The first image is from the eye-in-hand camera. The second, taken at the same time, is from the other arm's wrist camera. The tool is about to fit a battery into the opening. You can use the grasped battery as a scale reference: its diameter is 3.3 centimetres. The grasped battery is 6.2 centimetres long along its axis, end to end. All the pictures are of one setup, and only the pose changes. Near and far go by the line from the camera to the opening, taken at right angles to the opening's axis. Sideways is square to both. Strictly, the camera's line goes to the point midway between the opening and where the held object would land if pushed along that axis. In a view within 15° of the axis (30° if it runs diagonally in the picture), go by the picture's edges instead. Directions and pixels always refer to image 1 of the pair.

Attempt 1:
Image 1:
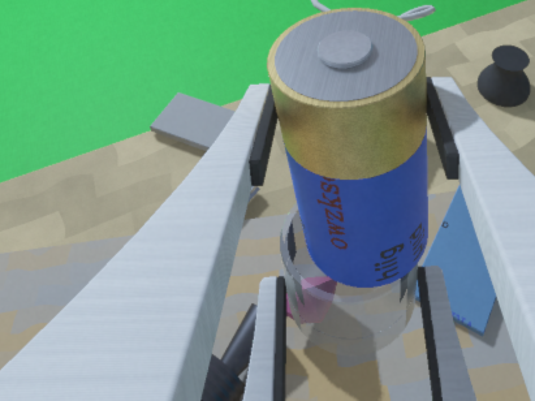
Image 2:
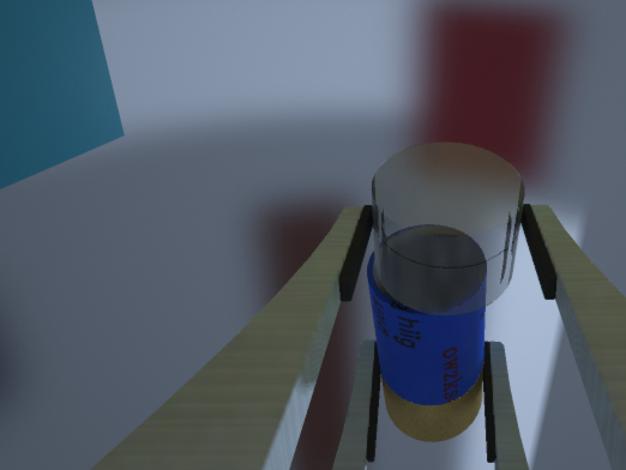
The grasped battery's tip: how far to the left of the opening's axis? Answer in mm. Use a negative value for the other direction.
-4.7
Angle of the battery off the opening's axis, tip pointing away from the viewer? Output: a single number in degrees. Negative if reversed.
0

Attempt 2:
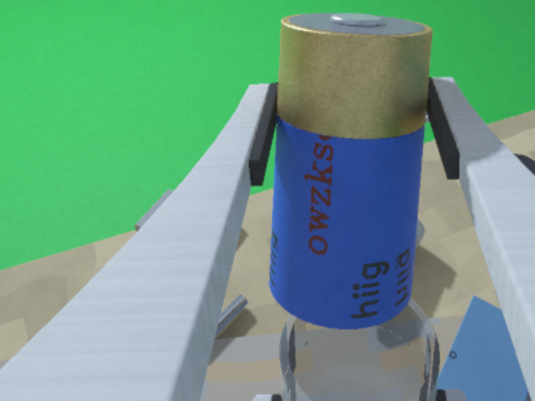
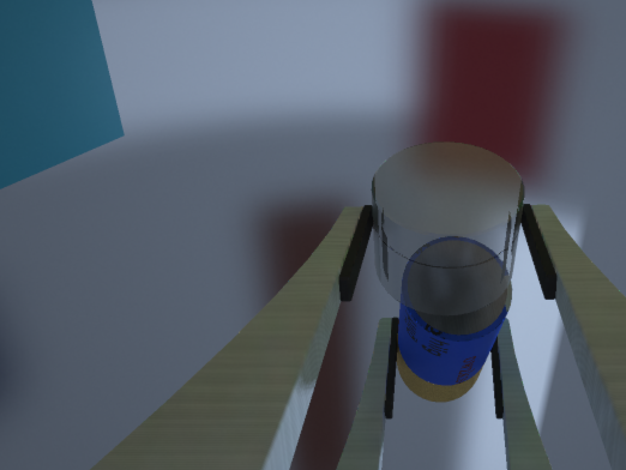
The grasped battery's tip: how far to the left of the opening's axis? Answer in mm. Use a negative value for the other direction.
4.6
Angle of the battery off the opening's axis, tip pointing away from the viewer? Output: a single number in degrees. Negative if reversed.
-16

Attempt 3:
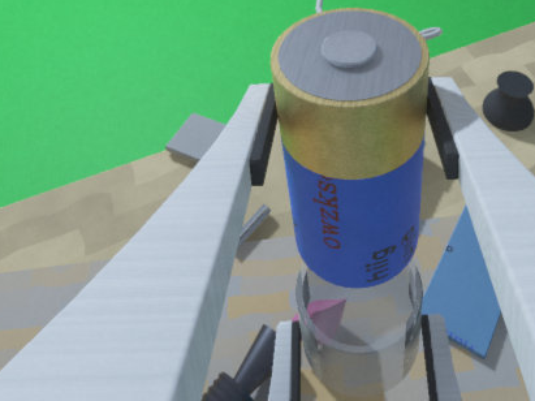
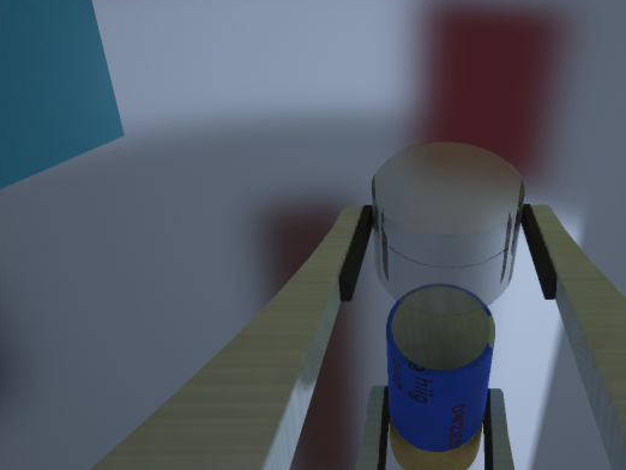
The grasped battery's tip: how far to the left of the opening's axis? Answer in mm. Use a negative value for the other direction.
0.0
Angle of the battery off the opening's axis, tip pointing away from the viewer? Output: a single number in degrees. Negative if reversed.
0

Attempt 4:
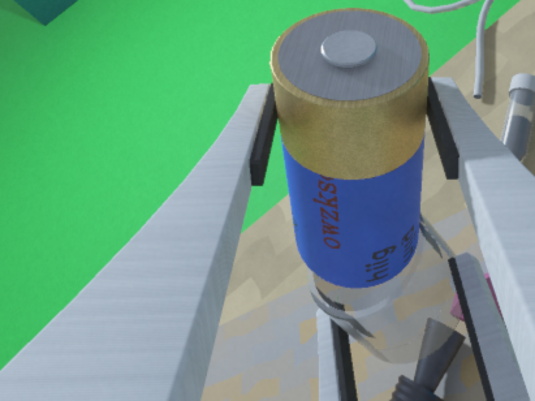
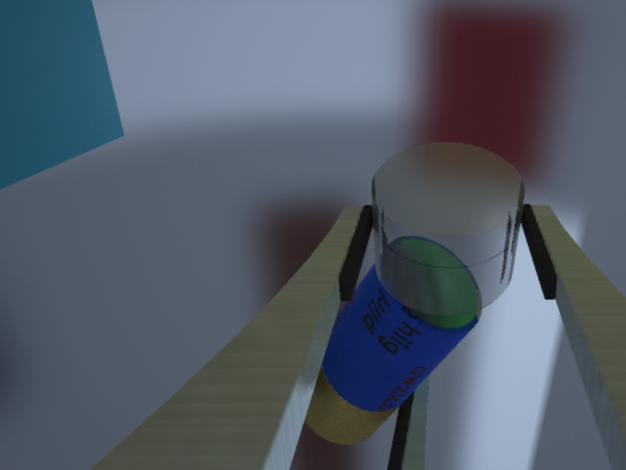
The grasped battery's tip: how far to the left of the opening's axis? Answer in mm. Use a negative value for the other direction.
-2.2
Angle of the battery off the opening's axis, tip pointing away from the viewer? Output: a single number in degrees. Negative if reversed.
18

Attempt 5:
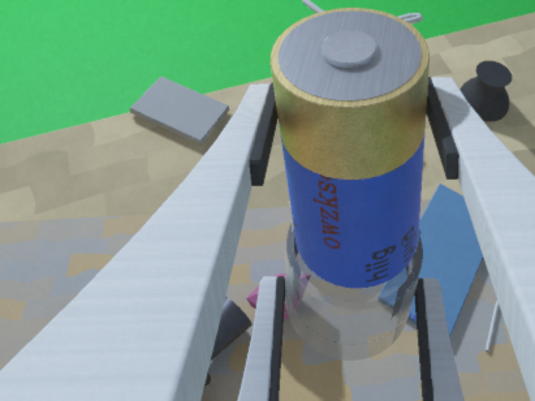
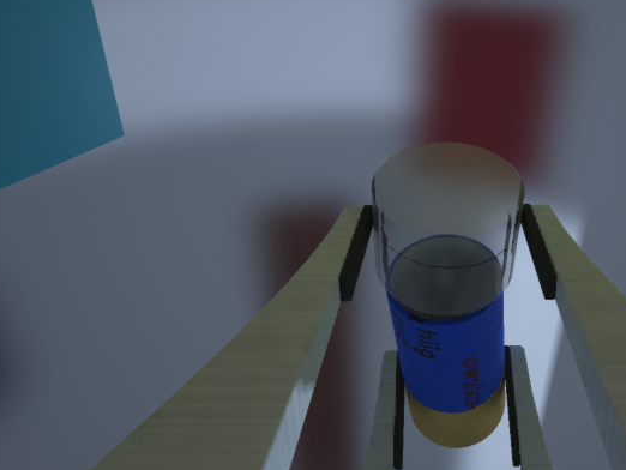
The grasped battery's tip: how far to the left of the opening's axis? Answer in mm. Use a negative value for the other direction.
0.0
